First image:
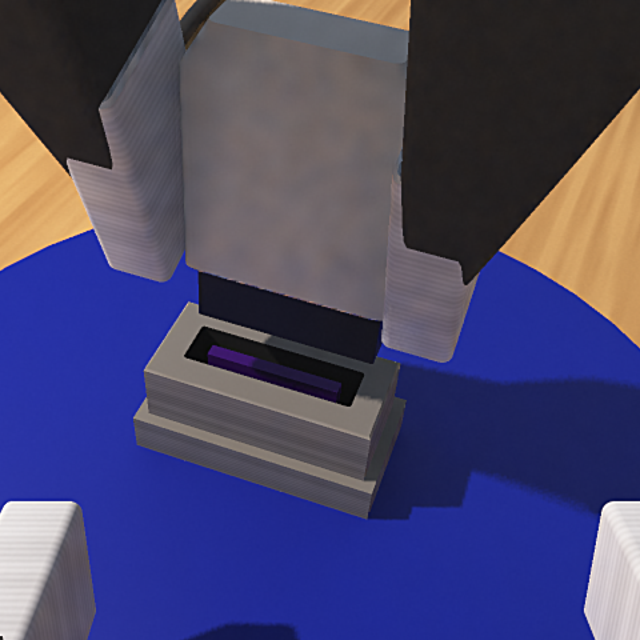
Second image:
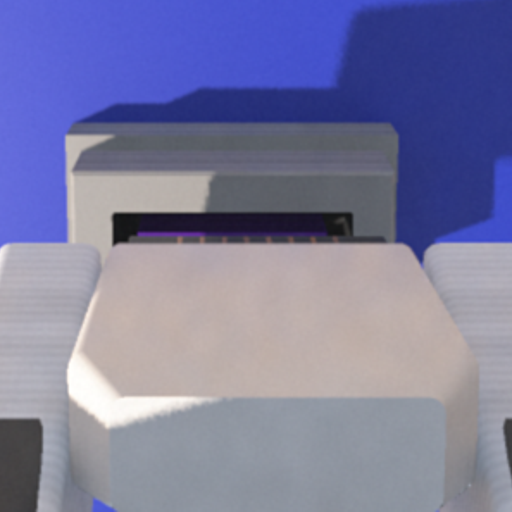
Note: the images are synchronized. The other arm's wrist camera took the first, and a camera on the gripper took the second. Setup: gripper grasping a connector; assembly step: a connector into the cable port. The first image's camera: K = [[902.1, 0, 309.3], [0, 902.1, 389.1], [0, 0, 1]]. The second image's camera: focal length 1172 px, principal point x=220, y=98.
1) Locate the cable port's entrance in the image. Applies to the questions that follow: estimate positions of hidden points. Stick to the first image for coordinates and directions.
x=274, y=365

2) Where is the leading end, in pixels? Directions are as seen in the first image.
x=292, y=324

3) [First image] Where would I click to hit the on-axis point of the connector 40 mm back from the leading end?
x=310, y=87

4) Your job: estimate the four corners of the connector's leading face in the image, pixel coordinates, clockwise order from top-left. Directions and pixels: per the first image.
x=217, y=286, x=386, y=334, x=372, y=365, x=198, y=314

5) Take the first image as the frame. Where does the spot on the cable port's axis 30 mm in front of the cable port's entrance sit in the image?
x=279, y=220

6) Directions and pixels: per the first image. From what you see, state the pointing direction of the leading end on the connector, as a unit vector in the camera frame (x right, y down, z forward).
[-0.07, 0.69, 0.72]

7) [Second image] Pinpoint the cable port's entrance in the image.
x=232, y=243

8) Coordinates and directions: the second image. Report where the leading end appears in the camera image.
x=257, y=268

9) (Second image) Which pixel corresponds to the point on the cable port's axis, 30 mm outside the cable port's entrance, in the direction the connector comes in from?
x=235, y=341

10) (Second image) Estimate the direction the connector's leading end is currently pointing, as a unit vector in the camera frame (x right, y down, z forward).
[0.00, -0.14, 0.99]

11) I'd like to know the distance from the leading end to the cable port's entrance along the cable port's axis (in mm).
10 mm

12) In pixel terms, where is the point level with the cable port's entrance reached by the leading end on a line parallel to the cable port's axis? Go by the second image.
x=254, y=240

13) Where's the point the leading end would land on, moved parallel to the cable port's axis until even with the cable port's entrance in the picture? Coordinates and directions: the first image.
x=289, y=368

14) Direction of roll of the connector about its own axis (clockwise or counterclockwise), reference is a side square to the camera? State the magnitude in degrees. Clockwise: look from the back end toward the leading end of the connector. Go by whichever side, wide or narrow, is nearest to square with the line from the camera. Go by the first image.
clockwise, 17°

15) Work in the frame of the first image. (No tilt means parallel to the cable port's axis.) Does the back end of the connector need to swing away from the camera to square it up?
No

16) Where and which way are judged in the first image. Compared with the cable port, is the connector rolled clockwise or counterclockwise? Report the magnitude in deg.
0°

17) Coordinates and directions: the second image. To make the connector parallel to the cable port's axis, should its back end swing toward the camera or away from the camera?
away
